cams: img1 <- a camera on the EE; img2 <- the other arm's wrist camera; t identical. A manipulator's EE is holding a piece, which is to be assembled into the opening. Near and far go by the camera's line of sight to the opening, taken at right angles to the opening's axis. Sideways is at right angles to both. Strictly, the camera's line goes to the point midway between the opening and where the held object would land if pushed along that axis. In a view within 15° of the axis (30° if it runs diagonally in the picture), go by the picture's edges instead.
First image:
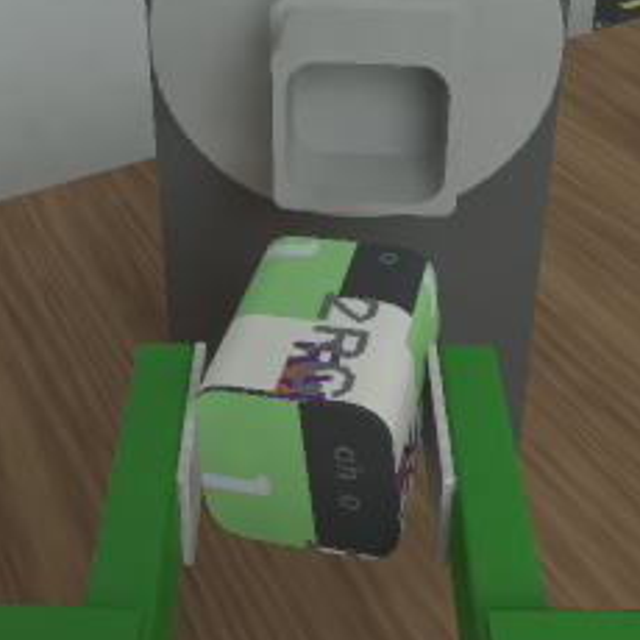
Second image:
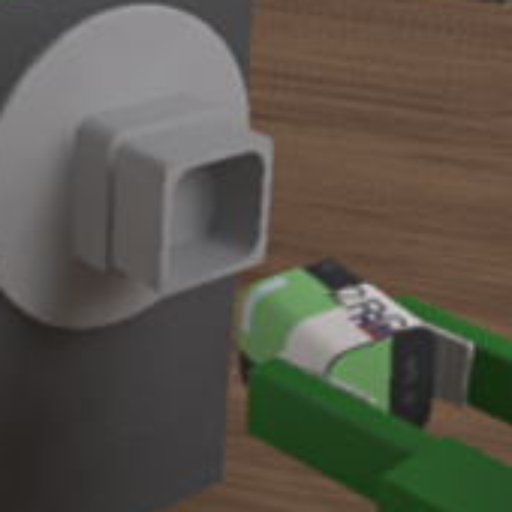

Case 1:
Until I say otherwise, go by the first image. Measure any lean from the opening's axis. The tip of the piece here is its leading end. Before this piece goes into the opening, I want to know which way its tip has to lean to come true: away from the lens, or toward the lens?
Away from the lens

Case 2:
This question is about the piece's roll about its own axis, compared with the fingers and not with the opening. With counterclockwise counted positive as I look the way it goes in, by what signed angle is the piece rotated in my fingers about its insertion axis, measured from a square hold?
6°

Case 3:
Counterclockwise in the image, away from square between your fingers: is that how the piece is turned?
Yes

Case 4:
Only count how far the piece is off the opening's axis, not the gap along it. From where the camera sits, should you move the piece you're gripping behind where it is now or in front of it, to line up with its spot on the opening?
In front

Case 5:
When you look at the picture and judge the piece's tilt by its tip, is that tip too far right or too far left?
The tip is too far right.

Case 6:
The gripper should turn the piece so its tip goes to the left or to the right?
So the tip goes to the left.

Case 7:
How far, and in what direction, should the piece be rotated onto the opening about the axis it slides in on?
5 degrees clockwise
